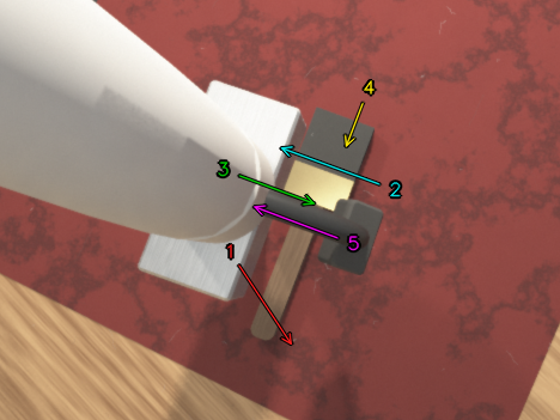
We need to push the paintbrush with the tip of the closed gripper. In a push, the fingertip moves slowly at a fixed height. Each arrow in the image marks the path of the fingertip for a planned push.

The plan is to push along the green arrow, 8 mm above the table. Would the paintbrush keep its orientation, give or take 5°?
Yes
